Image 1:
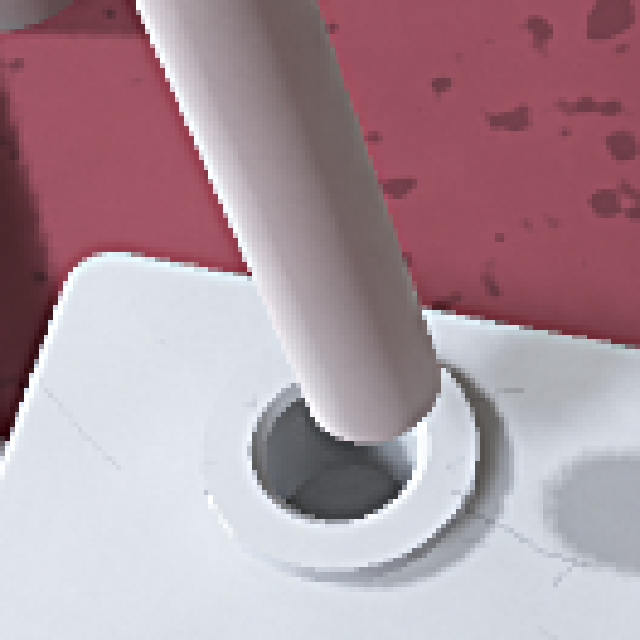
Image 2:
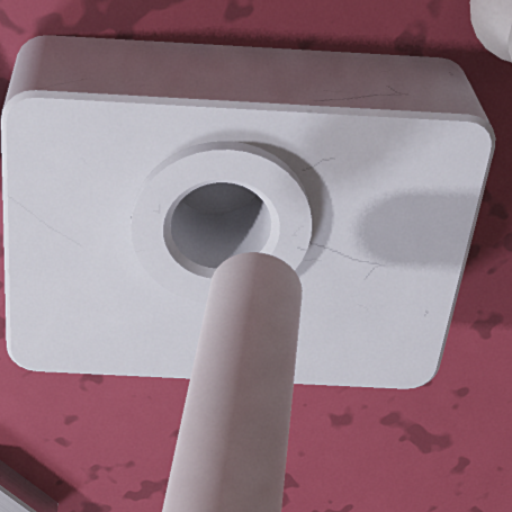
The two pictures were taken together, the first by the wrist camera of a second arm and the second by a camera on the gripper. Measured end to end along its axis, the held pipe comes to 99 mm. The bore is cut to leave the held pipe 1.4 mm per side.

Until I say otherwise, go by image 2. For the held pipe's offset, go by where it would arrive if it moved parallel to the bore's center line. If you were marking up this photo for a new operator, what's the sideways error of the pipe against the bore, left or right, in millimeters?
Right, 5.2 mm
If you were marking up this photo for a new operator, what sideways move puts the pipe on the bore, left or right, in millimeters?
Left, 5.2 mm
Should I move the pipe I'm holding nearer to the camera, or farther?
I should move it nearer.
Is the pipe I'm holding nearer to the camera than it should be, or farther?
It's farther than it should be.
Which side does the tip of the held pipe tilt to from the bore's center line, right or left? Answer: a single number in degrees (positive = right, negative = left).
+9
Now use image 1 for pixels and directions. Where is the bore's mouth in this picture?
[339, 447]
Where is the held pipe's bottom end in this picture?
[373, 383]
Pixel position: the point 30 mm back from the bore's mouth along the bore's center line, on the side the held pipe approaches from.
[323, 315]
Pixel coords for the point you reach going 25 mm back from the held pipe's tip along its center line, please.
[327, 263]
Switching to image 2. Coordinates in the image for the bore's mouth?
[221, 230]
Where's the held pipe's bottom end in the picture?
[256, 290]
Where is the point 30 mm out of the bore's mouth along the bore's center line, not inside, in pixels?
[228, 326]
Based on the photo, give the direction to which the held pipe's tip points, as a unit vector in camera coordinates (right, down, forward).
[0.15, -0.58, 0.80]
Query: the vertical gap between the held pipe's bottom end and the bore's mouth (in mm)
18.2
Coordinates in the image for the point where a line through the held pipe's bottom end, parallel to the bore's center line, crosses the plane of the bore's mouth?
[249, 235]
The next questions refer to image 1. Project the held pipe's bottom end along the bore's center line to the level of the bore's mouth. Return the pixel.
[381, 460]
